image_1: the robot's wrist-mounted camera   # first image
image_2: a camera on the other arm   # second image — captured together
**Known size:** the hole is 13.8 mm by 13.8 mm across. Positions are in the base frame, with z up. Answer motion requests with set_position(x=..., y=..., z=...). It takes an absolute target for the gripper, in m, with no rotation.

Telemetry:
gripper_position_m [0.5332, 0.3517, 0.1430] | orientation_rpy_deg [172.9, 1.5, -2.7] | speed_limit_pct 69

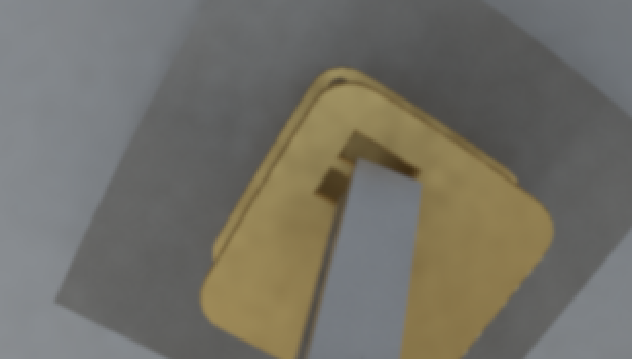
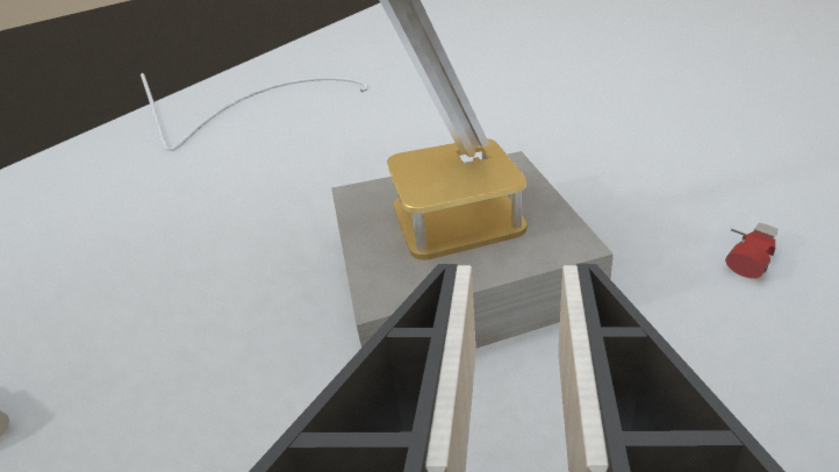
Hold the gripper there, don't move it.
set_position(x=0.5332, y=0.3517, z=0.1430)
